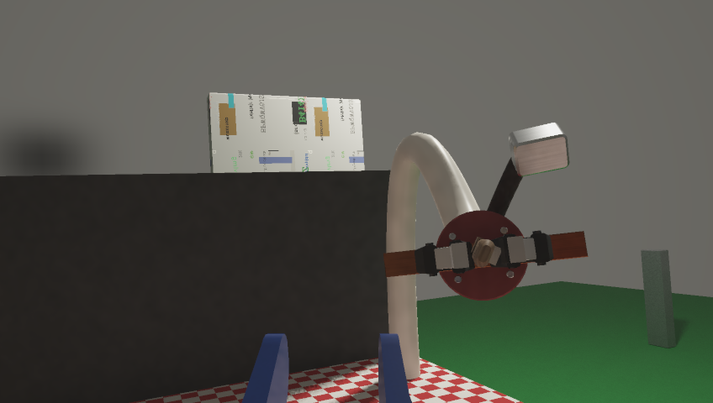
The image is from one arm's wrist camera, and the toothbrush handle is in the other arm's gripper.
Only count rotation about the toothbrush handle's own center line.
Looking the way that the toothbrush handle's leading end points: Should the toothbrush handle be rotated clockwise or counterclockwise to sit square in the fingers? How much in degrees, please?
Clockwise, 30 deg
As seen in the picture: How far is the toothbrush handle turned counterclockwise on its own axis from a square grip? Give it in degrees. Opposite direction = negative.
-30
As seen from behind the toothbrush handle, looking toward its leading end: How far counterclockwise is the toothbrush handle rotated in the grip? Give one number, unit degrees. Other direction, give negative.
30
